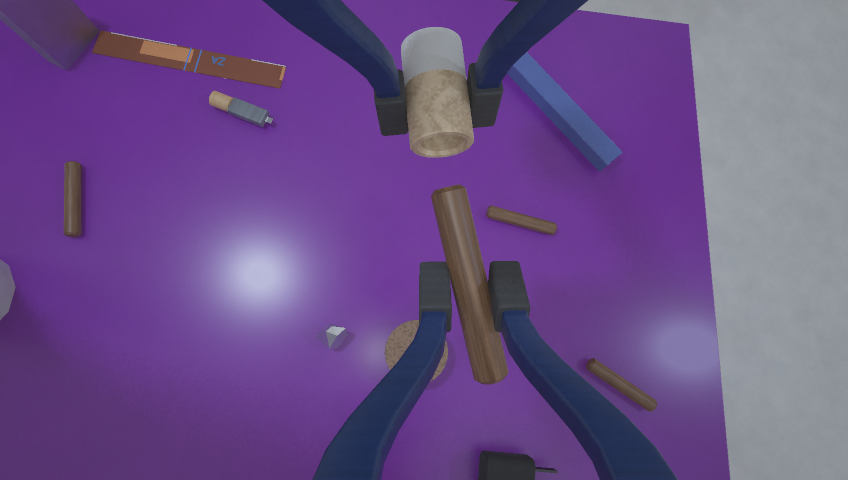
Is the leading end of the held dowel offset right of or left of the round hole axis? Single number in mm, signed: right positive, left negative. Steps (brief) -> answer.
Tip at [447, 187], round hole at [442, 145]
Gap along the axis ≈ 11.3 mm
Pushed straight in, it lands at [442, 146]
Its miss has a component of 0.2 px right
Scale that way ≈ 3.81 px/mm
Offset = 0.2 / 3.81 = 0.1 mm
Answer: +0.1

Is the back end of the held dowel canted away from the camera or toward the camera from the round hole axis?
Away

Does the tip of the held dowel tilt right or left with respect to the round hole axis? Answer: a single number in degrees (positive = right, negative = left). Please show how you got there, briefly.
Tip at [447, 187]
50 mm back along its center line: [490, 372]
If it were straight, that would be at [469, 388]
The difference has a component of 23.8 px right
At about 4.01 px/mm, that's 23.8 / 4.01 = 5.9 mm
Its back end leans asin(5.9 / 50) = 7° that way, so its tip points left
Answer: -7
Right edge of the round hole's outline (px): [463, 142]
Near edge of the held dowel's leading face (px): [447, 186]
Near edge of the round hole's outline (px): [441, 136]
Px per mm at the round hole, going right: 3.8
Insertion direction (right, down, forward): [-0.10, -0.97, 0.21]
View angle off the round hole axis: 67°
